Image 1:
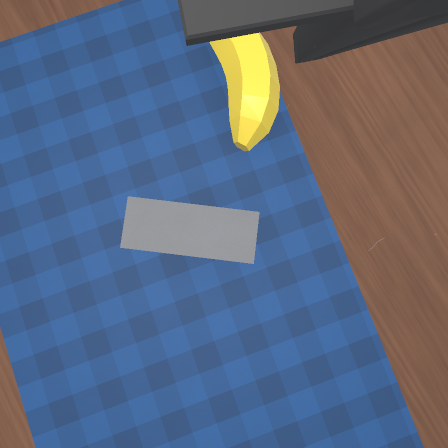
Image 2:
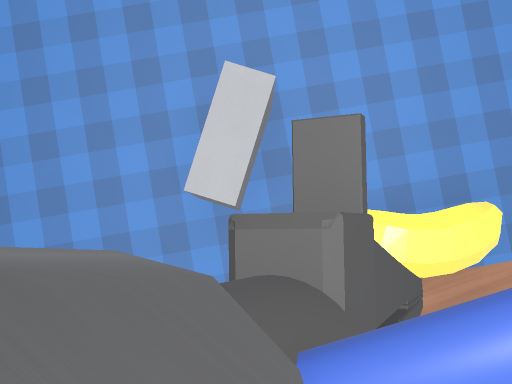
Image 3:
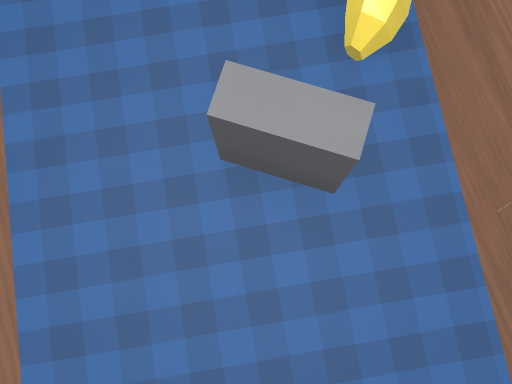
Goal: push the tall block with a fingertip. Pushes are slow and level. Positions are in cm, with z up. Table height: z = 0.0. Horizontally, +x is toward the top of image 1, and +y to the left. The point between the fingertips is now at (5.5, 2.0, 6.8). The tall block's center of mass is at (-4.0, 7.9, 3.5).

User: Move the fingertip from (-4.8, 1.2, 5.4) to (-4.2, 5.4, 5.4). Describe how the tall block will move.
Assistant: It slides along with almost no turn.
